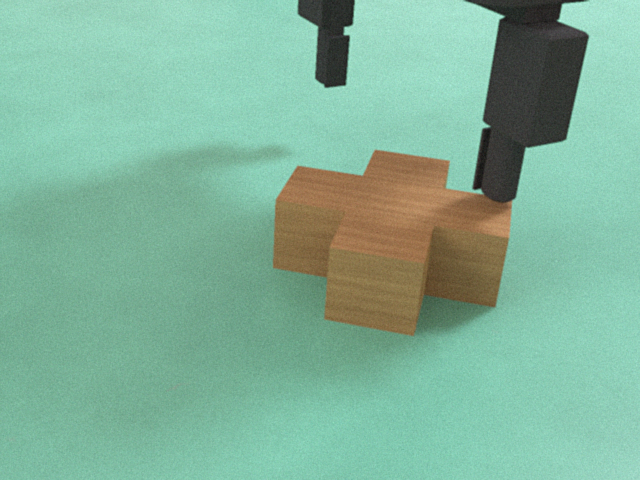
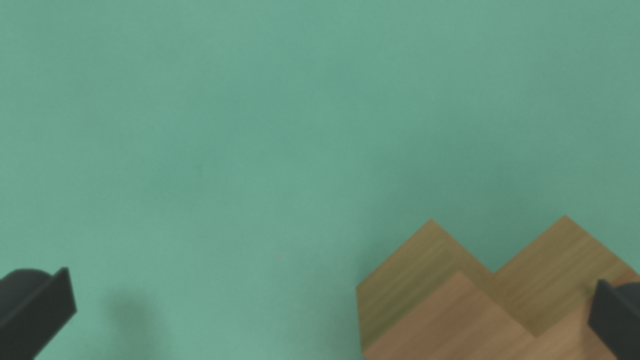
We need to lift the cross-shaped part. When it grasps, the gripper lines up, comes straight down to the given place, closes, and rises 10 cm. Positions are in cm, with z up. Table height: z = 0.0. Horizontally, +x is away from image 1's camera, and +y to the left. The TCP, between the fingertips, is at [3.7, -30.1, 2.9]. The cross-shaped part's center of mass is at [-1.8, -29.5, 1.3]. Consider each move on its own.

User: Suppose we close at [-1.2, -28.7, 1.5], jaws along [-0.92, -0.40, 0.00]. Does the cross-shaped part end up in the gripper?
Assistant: Yes.

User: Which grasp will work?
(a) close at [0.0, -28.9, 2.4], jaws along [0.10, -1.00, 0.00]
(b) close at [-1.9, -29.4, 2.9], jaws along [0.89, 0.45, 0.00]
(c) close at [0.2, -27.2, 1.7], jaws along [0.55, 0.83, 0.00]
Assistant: (a)

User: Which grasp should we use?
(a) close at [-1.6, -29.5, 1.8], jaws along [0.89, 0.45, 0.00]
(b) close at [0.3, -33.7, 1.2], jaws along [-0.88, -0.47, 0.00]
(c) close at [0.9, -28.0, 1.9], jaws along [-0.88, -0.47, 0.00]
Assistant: (a)
